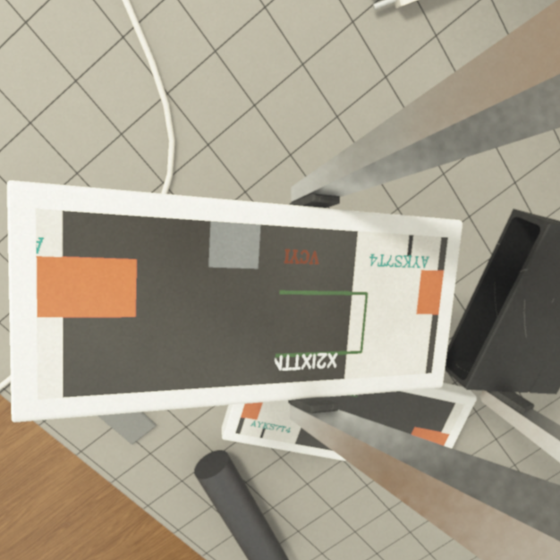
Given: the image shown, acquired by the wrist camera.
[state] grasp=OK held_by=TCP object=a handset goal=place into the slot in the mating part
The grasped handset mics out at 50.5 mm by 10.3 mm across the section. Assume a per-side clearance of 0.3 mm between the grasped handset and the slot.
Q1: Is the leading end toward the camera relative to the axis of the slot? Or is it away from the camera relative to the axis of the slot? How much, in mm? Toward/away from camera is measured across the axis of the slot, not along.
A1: Away, 6.9 mm
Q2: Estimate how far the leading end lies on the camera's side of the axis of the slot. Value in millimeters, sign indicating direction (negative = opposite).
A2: -6.9
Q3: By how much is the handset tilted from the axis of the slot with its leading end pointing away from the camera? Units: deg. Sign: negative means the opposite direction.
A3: 0
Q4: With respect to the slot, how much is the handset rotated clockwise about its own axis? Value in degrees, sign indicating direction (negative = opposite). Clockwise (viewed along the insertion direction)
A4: -17
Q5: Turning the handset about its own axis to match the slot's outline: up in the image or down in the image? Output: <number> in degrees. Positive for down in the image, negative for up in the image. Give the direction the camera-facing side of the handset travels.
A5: +17
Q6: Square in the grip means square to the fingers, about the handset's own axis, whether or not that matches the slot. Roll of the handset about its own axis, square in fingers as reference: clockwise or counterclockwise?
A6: Clockwise
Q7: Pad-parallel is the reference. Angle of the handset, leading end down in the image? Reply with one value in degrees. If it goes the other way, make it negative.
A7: 0
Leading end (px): (440, 304)
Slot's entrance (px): (488, 301)
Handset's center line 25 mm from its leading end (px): (372, 304)
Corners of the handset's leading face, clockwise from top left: (438, 220), (463, 220), (442, 388), (420, 379)
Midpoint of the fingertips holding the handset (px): (300, 303)
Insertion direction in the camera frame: [0.91, 0.10, 0.41]
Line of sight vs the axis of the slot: 43°
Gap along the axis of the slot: 11.6 mm
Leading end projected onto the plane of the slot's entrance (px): (469, 308)
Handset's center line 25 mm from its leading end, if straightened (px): (373, 294)
